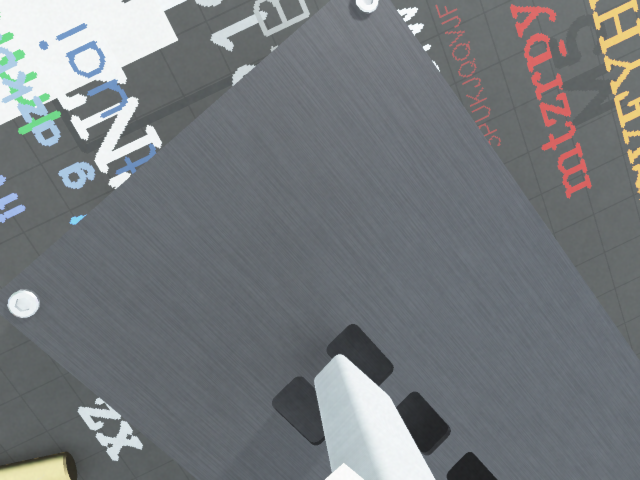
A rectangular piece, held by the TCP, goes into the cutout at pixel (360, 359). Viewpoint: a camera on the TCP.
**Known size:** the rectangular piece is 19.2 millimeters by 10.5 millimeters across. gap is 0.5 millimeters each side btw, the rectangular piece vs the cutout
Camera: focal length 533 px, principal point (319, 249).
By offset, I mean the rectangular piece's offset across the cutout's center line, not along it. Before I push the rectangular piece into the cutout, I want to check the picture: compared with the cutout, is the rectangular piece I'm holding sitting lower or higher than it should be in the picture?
lower
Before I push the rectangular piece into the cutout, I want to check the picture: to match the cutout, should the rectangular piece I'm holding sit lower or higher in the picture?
higher
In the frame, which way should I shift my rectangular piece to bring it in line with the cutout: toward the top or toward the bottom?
top
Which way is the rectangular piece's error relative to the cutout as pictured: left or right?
Left
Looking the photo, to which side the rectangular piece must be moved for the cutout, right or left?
Right
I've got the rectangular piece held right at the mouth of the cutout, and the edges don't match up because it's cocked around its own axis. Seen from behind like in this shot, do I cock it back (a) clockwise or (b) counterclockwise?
a
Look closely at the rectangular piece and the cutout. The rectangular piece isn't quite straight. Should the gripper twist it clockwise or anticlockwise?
clockwise
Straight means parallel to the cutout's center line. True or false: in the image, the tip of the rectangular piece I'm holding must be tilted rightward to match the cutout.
False
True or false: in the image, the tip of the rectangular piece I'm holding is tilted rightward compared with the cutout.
True
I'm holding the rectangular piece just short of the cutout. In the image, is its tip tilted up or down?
Down
